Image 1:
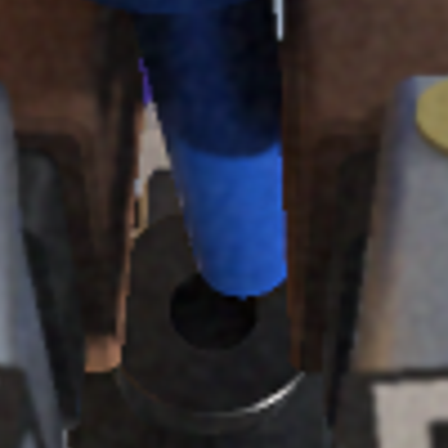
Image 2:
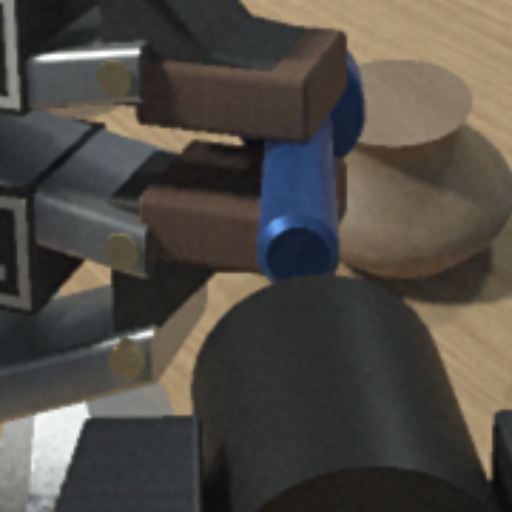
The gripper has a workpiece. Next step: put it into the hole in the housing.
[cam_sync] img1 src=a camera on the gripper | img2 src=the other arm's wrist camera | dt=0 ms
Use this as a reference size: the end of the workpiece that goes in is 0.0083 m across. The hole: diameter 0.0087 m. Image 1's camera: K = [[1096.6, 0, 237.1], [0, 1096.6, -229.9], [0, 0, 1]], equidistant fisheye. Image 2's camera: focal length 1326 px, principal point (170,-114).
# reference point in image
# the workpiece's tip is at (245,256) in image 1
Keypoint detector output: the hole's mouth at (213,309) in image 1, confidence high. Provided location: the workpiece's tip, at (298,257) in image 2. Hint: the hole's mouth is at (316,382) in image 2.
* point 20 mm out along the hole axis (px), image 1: (224,253)
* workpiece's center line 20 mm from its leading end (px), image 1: (225,141)
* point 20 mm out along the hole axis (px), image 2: (287,259)
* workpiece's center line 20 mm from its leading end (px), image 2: (298,184)
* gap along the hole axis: 17.0 mm
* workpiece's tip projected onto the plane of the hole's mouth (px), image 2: (324,363)
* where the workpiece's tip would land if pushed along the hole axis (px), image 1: (233,302)

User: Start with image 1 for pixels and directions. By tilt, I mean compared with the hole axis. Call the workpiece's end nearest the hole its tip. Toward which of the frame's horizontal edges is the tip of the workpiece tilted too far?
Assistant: Toward the bottom edge

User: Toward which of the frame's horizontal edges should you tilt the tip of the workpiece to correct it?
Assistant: Toward the top edge

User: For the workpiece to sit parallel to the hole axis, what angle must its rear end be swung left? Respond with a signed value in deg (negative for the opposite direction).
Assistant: -8

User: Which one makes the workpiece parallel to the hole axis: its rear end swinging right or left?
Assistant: right
